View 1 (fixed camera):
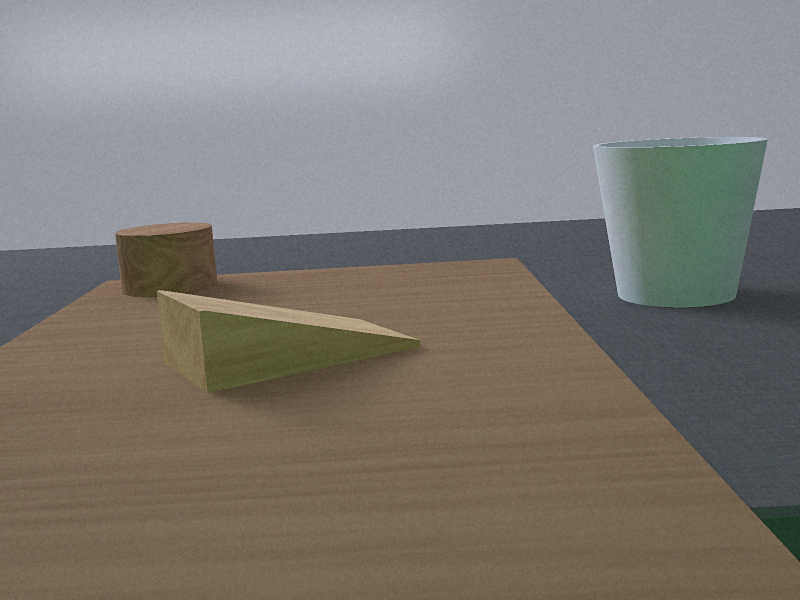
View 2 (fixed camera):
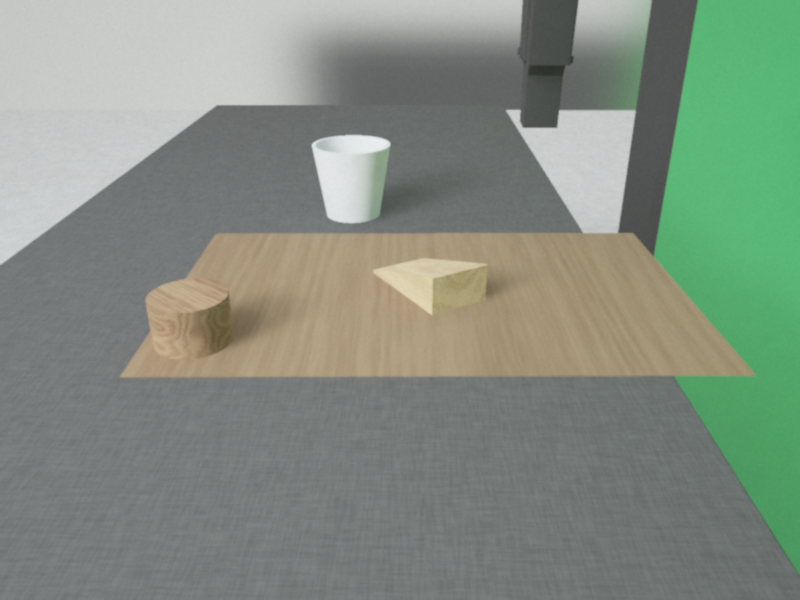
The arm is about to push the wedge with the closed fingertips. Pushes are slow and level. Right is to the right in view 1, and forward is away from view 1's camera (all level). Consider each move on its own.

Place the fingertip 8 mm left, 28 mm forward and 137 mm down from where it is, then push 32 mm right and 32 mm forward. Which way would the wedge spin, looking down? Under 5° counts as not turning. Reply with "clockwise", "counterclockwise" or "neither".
clockwise

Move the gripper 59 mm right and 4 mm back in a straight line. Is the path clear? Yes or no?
Yes

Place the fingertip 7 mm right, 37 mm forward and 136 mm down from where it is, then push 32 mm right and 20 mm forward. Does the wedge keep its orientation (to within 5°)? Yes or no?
Yes

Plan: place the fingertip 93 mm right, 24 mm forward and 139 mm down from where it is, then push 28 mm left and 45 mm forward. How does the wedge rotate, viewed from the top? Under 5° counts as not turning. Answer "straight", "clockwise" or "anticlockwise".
anticlockwise

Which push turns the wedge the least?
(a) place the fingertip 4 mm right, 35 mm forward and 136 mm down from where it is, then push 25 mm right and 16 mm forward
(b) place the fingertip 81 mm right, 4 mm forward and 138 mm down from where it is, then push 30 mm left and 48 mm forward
(a)

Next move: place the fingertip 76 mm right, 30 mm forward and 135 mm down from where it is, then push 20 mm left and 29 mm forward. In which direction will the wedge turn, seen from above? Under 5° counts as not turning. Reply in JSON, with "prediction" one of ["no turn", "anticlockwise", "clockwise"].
{"prediction": "no turn"}

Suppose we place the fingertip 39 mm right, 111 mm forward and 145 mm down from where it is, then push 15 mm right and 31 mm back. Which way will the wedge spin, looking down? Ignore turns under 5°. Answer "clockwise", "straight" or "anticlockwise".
clockwise
